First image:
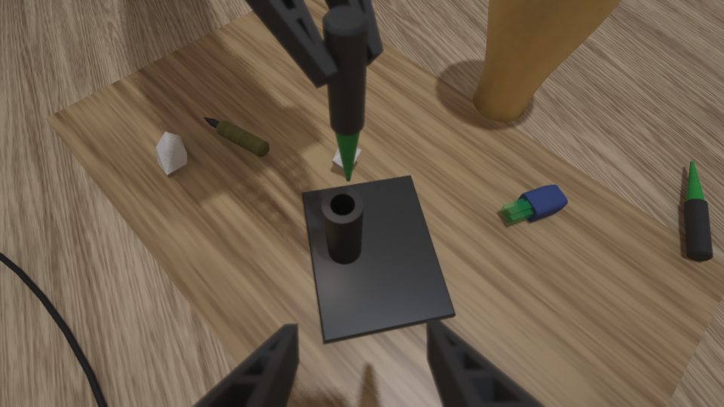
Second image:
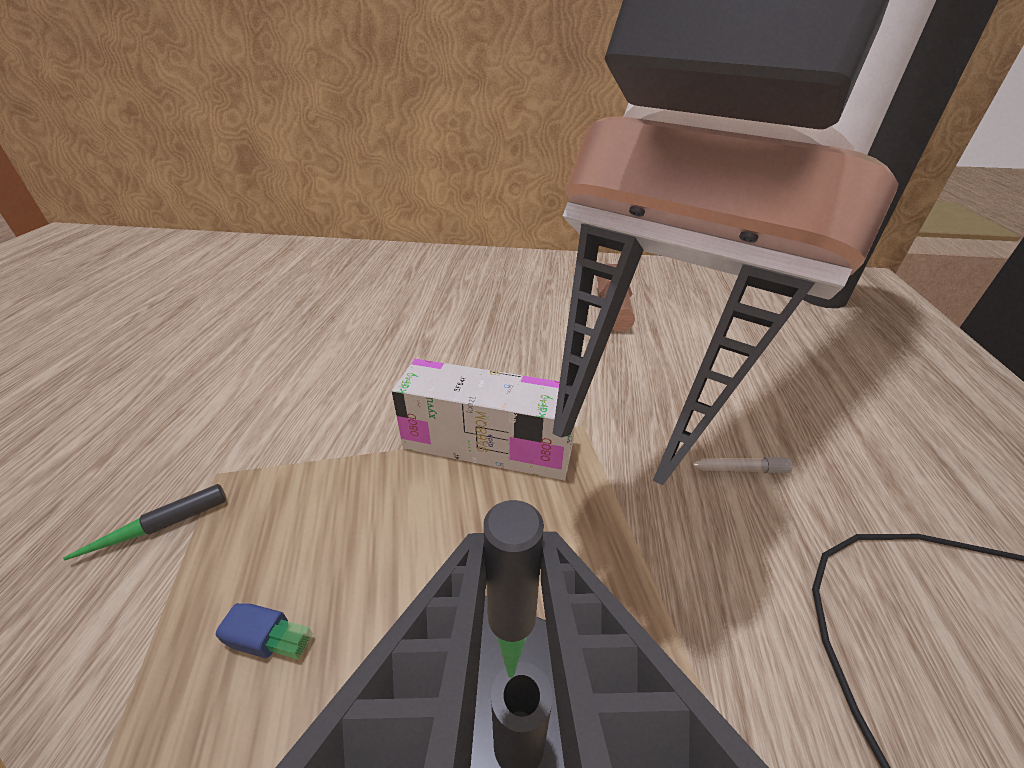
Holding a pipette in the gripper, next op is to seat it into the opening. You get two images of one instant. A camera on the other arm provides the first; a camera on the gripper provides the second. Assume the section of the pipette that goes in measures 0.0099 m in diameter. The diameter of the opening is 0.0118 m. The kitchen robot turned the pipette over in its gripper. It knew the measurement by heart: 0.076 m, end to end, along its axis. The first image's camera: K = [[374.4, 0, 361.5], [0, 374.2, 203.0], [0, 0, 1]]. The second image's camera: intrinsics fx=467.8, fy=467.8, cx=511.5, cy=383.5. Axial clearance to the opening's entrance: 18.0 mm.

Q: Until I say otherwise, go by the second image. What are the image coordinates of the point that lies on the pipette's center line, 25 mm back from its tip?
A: (511, 636)

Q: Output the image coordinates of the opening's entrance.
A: (521, 695)

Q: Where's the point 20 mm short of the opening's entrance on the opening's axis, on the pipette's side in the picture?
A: (523, 670)

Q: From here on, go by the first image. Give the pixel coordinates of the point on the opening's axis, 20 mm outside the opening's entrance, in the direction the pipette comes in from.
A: (341, 181)

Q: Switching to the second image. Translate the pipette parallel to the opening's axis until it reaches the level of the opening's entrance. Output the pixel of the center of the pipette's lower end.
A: (510, 696)

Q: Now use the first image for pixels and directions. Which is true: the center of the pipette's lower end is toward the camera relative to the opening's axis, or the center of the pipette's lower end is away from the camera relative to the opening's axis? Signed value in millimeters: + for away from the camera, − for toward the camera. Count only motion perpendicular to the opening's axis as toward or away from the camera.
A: 2.1

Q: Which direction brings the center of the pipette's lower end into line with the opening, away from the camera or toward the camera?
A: Toward

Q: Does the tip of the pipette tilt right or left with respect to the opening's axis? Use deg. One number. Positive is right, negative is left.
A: 0

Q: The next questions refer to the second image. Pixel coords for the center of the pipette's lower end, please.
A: (511, 674)

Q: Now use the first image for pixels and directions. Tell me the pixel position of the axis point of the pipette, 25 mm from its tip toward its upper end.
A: (347, 143)

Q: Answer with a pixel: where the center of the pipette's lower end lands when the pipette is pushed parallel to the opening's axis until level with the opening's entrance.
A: (348, 200)

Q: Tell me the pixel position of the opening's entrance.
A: (342, 204)

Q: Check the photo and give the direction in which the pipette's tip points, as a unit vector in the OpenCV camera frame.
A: [-0.02, 0.49, 0.87]

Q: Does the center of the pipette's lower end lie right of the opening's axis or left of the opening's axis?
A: Right

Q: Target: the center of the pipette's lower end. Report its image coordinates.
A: (348, 179)
